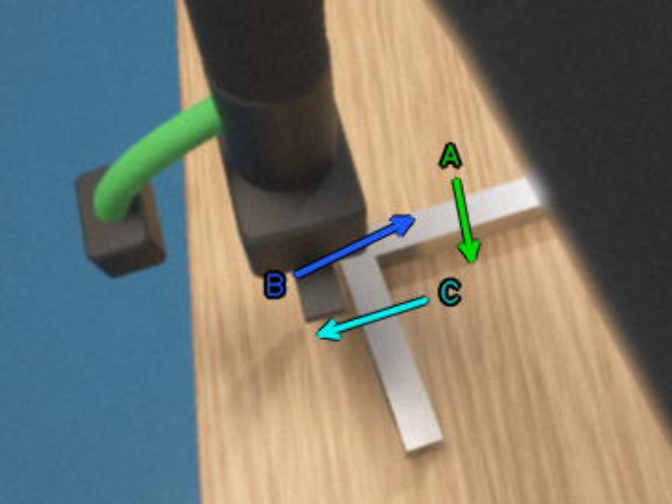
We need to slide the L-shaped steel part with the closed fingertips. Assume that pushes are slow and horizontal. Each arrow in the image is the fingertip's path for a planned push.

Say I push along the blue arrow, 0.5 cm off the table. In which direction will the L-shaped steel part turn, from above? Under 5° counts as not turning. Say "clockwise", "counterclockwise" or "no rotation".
clockwise
